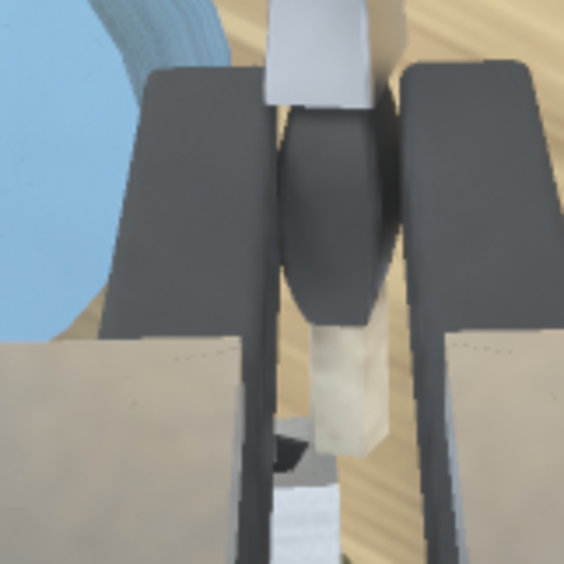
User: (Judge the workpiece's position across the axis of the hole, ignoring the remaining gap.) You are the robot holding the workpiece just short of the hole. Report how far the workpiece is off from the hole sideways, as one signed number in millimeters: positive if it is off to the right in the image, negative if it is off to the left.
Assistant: +8.1 mm
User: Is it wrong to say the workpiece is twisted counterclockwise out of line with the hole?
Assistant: Yes
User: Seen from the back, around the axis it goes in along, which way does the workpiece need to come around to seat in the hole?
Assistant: Counterclockwise
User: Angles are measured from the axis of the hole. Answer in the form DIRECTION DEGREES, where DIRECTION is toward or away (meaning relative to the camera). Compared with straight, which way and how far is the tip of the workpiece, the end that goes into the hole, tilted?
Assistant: away 4
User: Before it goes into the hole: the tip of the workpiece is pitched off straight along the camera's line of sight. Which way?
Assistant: Away from the lens
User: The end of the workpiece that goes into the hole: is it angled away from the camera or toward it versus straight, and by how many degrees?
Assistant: Away from the camera, 4°
